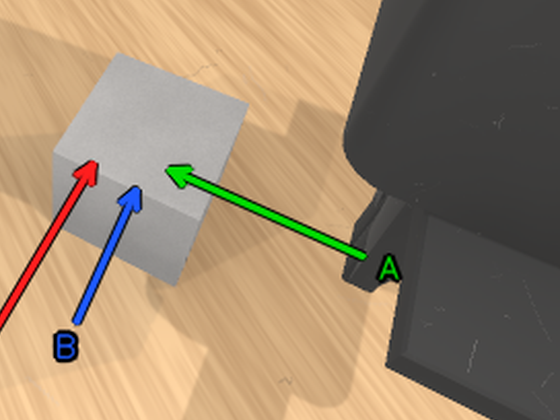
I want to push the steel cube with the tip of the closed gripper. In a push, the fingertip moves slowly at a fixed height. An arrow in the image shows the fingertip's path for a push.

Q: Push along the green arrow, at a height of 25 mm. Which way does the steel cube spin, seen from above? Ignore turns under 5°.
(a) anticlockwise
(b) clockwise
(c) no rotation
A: c
